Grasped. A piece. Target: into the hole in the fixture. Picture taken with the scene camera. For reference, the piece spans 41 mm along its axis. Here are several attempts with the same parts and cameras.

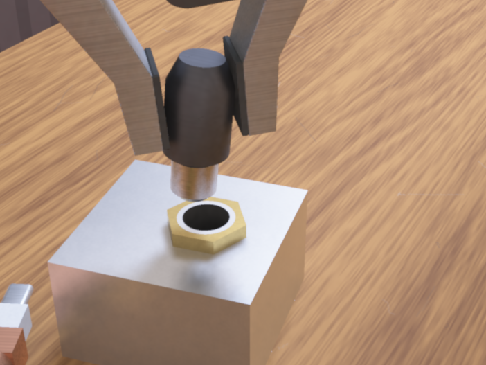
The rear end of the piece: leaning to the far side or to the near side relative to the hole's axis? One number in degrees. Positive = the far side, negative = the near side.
1
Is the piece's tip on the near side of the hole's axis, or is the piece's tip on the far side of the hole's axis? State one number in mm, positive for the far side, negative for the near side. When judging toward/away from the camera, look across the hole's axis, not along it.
-3
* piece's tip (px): (193,193)
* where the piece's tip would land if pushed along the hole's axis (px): (194,222)

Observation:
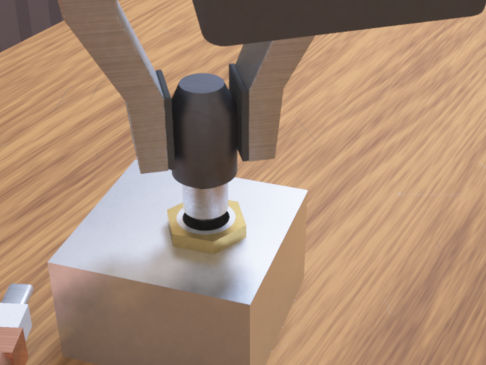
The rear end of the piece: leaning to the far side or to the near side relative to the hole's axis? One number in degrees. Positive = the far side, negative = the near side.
0
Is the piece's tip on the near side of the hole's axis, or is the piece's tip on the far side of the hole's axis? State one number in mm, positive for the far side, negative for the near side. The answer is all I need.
0
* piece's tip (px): (205,212)
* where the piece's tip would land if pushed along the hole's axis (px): (206,217)

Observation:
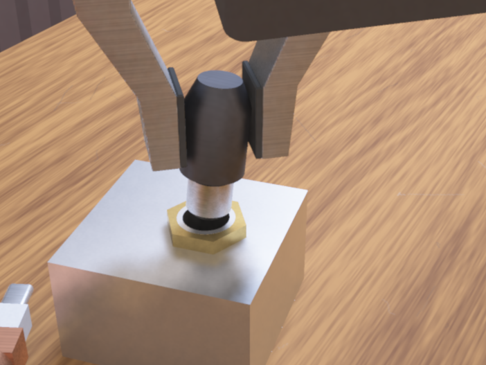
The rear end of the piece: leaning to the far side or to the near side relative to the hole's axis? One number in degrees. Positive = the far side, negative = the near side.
3
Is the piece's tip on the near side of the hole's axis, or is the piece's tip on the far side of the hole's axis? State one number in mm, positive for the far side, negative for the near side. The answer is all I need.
-1
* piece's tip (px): (208,211)
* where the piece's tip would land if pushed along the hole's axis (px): (208,220)

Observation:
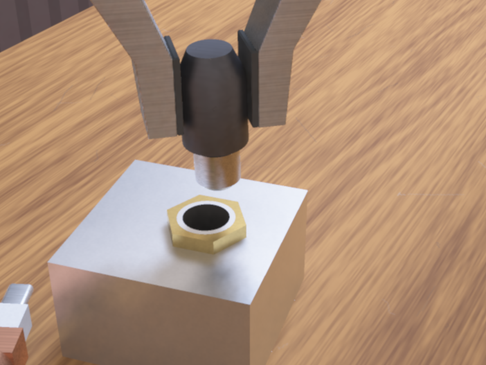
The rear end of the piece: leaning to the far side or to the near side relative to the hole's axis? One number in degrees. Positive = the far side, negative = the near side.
0
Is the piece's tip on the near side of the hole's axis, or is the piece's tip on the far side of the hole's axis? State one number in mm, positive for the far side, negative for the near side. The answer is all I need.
1
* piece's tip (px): (218,182)
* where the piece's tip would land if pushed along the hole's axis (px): (219,214)

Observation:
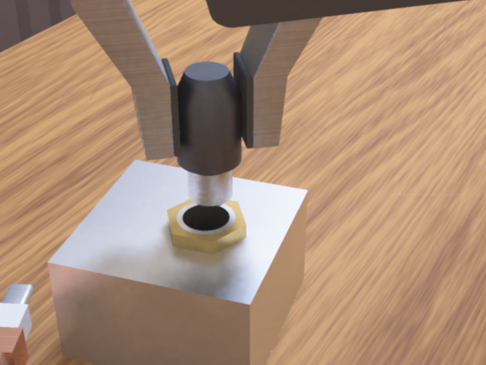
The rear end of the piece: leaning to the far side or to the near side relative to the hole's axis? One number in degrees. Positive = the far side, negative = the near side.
0
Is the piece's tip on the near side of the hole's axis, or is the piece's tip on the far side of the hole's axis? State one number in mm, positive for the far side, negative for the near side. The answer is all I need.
5
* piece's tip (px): (210,199)
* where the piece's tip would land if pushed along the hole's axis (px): (210,207)

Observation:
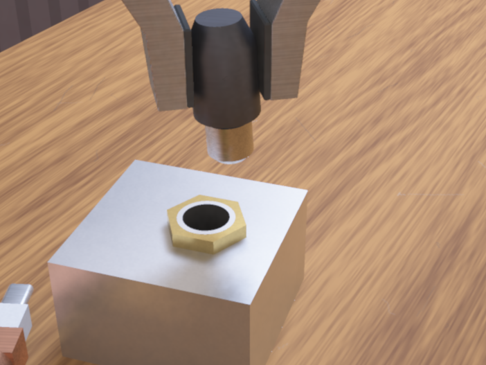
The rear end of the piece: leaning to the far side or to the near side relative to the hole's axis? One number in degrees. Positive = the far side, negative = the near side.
-1
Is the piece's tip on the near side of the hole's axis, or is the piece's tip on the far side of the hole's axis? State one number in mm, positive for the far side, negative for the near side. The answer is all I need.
2
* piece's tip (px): (231,155)
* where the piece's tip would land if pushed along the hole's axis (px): (232,213)

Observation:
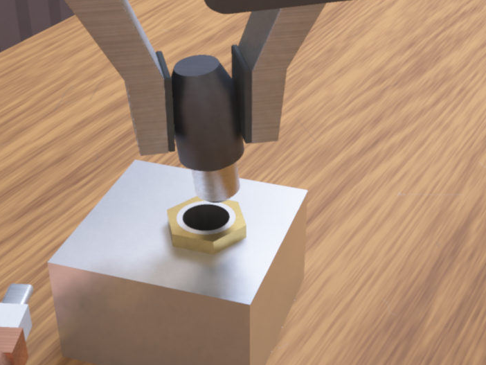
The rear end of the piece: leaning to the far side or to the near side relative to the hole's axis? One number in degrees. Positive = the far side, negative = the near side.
-2
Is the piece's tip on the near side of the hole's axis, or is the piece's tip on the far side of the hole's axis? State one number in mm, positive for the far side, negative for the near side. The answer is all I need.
1
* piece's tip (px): (218,193)
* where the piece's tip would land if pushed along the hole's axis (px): (219,214)
